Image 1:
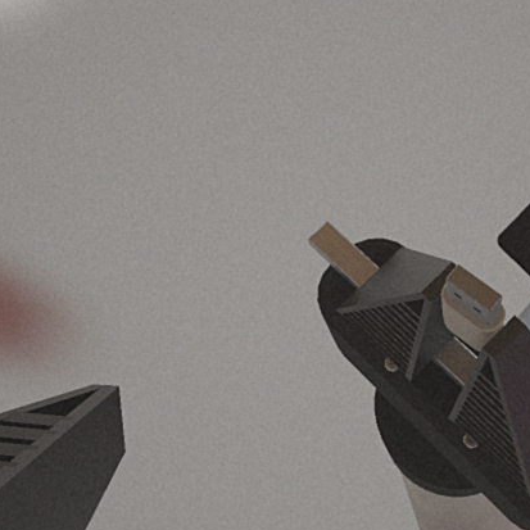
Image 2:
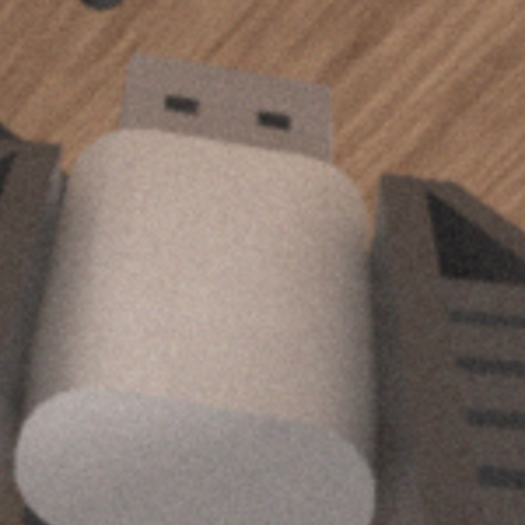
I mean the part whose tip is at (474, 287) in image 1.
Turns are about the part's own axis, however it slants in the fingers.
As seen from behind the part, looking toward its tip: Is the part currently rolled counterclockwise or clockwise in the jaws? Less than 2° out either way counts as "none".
Clockwise
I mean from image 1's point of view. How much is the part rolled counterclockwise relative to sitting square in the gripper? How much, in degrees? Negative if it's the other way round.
5
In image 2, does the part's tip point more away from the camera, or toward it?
Away
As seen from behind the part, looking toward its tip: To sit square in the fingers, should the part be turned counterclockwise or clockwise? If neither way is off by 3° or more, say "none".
Counterclockwise
